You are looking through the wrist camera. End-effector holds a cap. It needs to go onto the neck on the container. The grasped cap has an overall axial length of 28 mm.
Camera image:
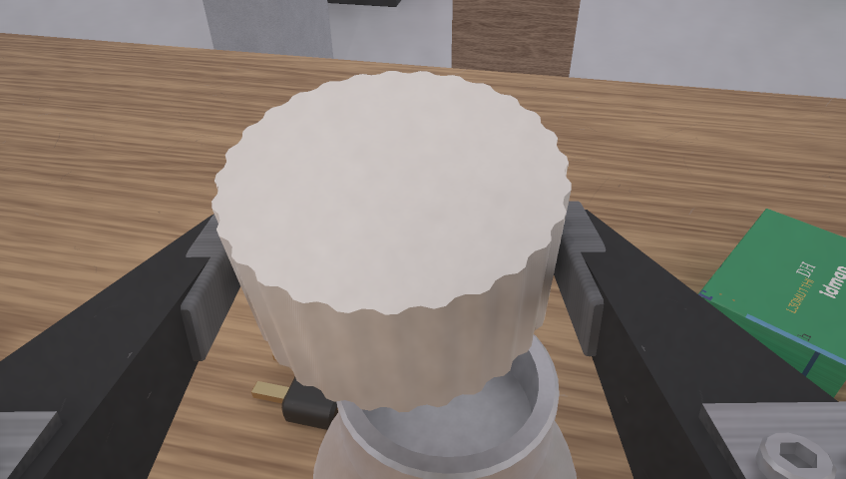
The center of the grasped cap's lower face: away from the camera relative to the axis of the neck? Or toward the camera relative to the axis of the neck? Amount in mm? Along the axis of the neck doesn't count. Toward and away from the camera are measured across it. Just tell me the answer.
Toward, 1 mm
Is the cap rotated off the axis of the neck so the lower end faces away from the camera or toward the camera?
Away
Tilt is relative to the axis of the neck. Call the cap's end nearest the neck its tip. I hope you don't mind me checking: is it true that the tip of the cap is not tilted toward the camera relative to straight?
Yes
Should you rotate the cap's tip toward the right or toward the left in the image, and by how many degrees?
Toward the left, 2°
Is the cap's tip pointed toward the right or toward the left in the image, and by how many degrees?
Toward the right, 2°
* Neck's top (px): (446, 373)
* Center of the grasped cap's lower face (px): (402, 276)
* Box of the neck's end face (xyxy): [339, 298, 554, 473]
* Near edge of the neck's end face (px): (450, 473)
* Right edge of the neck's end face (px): (553, 372)
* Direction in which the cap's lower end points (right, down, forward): [0.04, 0.67, 0.74]
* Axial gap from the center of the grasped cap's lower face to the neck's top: 31 mm
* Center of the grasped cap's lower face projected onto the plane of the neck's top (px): (406, 376)
